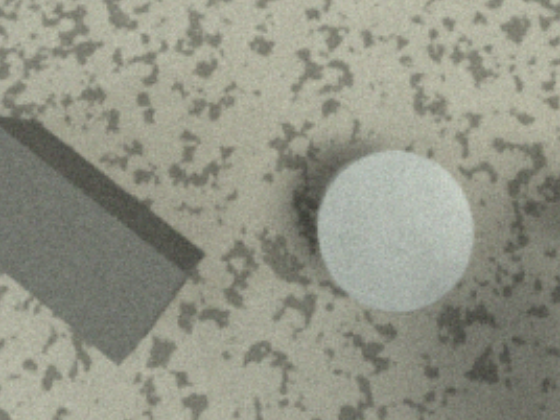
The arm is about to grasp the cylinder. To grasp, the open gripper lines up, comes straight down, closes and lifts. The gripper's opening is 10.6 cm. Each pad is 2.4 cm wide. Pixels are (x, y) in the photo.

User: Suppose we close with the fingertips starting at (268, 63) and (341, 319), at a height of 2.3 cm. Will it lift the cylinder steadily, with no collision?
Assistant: No
